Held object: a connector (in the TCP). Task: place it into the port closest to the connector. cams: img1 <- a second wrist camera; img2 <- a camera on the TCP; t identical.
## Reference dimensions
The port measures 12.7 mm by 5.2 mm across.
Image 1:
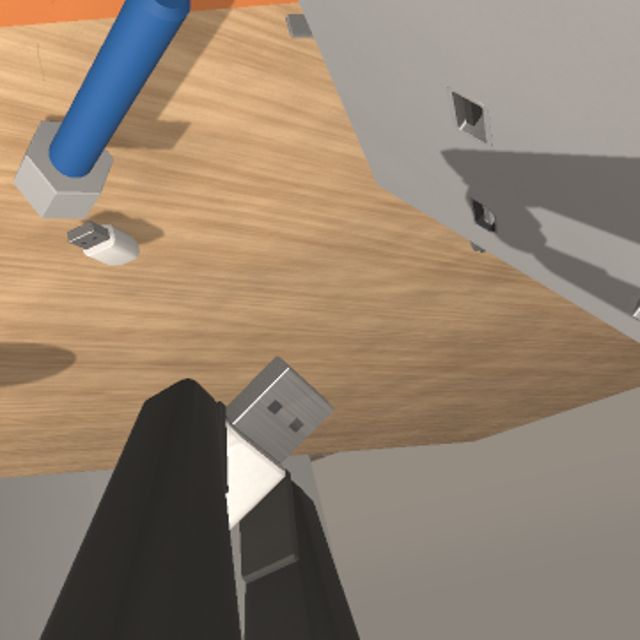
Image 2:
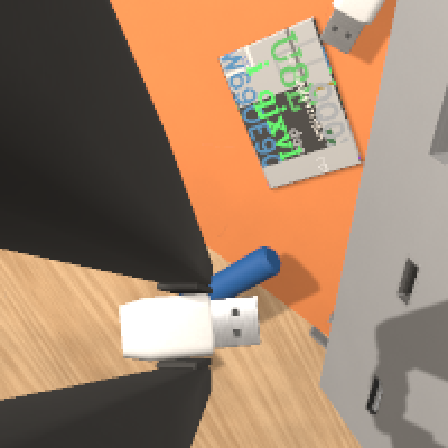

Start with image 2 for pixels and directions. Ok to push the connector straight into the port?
Not yet. Tilt the connector's back end 5.8° toward the bottom of the picture and 7.3° to the near side, pivoting on its tip. Twist it 37.3° clockwise, as seen from its back end. Move the connector 2.5 mm toward the top of the picture and 2.8 mm to the far side. Then guide it straight in.
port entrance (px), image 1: [470, 118]
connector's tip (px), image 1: [306, 382]
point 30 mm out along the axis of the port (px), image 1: [347, 285]
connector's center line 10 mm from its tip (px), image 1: [260, 429]
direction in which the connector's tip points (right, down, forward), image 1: [0.69, -0.70, -0.17]
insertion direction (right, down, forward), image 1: [0.58, -0.81, -0.11]
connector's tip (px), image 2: [256, 320]
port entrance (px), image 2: [407, 281]
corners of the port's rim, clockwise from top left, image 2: [407, 257], [419, 267], [407, 306], [396, 295]
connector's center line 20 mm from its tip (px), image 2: [177, 326]
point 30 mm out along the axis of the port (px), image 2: [306, 300]
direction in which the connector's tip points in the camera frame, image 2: [0.99, -0.08, 0.08]
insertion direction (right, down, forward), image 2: [0.96, -0.17, 0.21]
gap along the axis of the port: 45.4 mm
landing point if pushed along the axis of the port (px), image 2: [415, 289]
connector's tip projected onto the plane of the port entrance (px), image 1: [491, 130]
